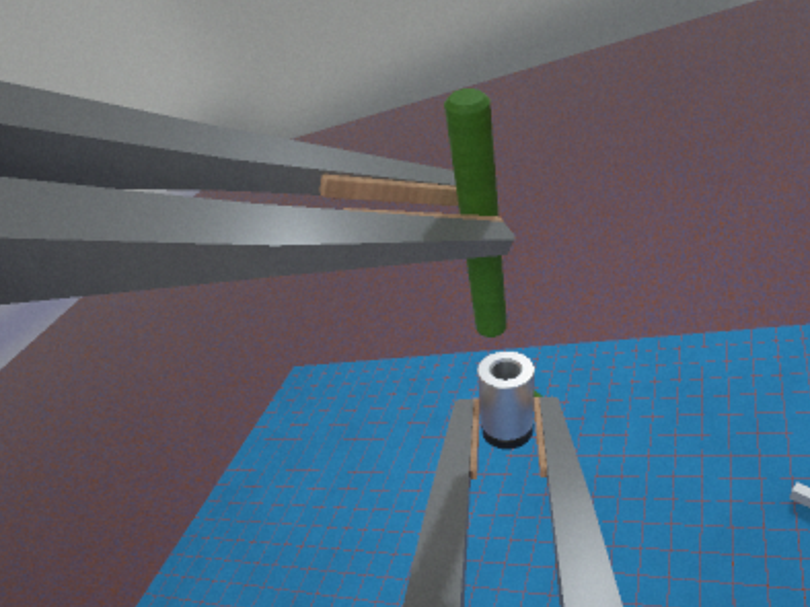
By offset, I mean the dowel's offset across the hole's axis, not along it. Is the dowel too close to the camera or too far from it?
Too close

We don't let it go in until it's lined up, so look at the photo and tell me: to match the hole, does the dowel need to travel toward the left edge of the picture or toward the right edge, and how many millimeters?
Toward the right edge, 4.0 mm

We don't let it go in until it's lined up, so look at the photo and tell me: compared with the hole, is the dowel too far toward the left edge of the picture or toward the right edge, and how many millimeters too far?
Toward the left edge, 4.0 mm

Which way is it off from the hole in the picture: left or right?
Left

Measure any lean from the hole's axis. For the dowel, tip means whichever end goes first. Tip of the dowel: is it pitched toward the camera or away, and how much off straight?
Away, 10.6°

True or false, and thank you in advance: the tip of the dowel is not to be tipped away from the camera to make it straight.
True

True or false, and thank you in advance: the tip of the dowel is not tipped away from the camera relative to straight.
False

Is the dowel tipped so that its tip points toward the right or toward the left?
Its tip points toward the right.

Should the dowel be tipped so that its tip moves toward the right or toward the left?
Its tip should move toward the left.

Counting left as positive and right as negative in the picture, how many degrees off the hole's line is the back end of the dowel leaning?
2.3°
